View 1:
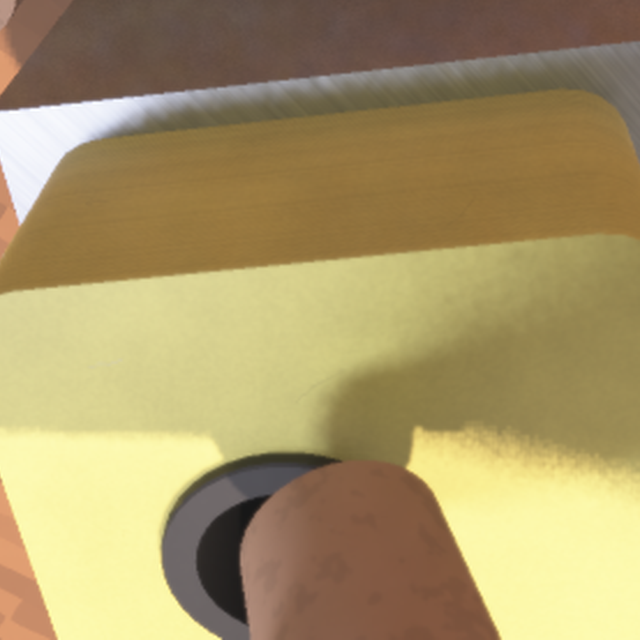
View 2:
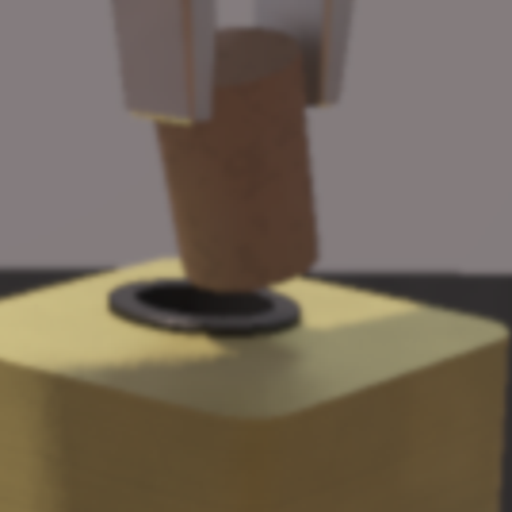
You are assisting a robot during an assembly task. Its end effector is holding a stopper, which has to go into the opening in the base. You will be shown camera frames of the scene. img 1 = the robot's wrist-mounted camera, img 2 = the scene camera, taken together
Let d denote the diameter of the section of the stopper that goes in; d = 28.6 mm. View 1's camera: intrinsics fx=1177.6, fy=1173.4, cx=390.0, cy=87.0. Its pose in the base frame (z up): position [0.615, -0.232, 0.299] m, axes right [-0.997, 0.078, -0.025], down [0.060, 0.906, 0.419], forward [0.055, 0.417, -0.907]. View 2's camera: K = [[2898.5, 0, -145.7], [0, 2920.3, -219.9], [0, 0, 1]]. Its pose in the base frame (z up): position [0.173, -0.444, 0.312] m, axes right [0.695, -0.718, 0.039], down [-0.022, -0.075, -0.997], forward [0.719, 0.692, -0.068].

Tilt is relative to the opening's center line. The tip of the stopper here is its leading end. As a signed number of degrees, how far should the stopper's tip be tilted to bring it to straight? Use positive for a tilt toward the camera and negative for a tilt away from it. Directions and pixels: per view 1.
+2°

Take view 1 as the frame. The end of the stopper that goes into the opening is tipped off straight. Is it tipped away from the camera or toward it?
away

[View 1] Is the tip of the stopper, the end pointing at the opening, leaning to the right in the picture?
No

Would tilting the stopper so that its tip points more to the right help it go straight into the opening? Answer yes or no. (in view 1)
yes

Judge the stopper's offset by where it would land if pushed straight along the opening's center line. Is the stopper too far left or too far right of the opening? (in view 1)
right

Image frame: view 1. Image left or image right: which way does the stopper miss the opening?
Image right

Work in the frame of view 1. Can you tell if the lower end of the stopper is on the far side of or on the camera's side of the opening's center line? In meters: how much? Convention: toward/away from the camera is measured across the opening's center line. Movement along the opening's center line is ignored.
camera's side, 0.020 m
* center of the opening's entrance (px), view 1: (292, 567)
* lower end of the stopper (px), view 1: (342, 542)
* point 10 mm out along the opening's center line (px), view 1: (285, 622)
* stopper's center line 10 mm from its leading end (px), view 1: (360, 601)
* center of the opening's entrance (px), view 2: (204, 300)
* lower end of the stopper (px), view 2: (250, 259)
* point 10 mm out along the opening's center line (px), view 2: (206, 251)
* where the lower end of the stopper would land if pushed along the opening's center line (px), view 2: (247, 326)
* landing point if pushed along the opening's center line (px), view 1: (348, 470)
